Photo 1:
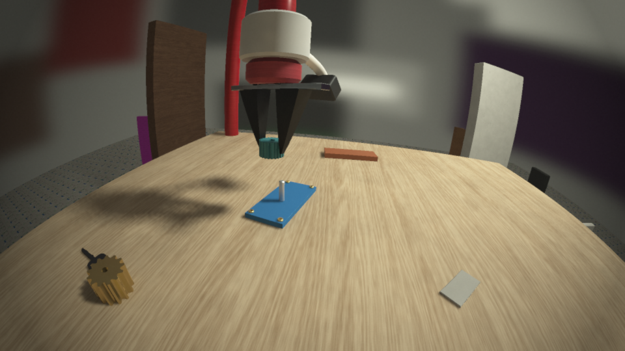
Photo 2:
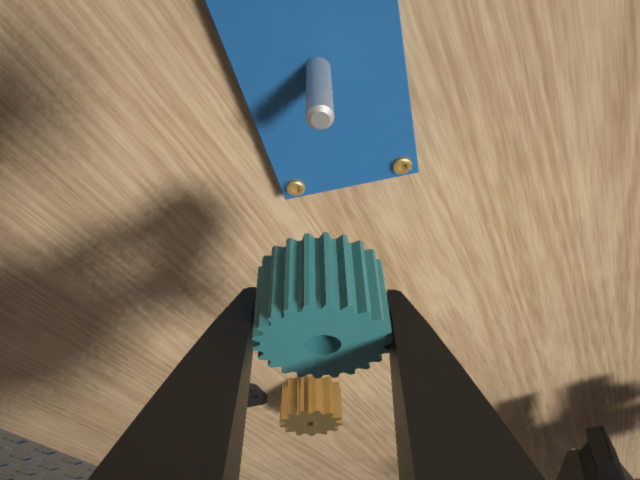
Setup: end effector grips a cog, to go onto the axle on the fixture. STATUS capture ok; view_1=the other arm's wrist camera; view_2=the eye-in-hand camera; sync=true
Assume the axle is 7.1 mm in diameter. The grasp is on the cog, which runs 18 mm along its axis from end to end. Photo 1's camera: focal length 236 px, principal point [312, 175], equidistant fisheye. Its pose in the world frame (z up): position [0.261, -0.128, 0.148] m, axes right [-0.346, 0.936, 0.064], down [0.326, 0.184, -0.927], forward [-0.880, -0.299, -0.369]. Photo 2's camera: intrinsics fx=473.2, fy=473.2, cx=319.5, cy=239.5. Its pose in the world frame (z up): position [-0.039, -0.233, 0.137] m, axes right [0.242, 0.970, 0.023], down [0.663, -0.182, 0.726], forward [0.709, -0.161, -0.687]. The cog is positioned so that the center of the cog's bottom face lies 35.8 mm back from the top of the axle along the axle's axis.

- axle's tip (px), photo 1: [281, 180]
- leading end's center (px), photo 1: [271, 155]
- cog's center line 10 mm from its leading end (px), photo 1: [271, 146]
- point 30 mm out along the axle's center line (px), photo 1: [282, 157]
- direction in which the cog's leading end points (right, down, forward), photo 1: [-0.06, 0.93, 0.37]
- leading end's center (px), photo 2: [320, 275]
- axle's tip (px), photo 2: [320, 120]
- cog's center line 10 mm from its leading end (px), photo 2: [321, 312]
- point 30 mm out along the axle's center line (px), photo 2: [323, 200]
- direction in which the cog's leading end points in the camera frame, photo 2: [-0.02, -0.73, 0.69]
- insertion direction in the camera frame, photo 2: [-0.02, -0.73, 0.69]
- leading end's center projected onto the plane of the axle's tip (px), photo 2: [317, 175]
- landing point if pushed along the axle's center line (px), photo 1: [271, 184]

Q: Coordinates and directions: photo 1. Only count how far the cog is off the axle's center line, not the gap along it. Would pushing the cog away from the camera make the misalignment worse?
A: No

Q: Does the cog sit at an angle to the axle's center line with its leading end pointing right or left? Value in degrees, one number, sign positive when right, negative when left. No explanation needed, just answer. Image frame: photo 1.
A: 0.1
